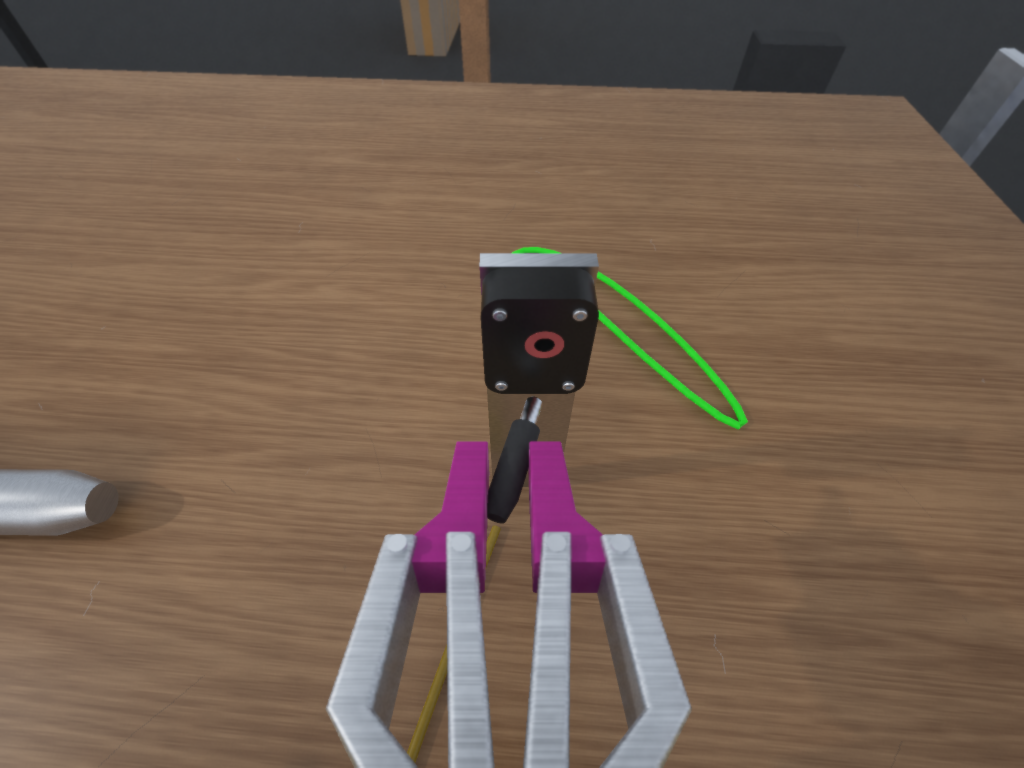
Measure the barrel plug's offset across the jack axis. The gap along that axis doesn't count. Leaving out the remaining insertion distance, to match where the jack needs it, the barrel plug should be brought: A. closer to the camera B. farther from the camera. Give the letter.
A
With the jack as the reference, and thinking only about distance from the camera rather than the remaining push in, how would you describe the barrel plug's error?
Further from the camera than the target
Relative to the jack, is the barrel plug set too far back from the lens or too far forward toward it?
Too far back from the lens, 20.1 mm.
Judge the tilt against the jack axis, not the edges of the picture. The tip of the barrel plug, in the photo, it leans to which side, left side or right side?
right
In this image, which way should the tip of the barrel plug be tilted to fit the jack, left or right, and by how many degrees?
Left, 17.1 degrees
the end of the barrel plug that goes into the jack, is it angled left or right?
right
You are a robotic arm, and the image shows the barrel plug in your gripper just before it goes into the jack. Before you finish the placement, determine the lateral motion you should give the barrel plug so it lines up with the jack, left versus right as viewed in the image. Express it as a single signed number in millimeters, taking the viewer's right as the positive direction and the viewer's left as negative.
+3.8 mm
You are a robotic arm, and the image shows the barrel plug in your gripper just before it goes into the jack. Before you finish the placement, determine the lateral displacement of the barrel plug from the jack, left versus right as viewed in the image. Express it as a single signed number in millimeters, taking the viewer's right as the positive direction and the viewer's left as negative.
-3.8 mm
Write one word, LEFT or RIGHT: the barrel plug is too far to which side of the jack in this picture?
LEFT
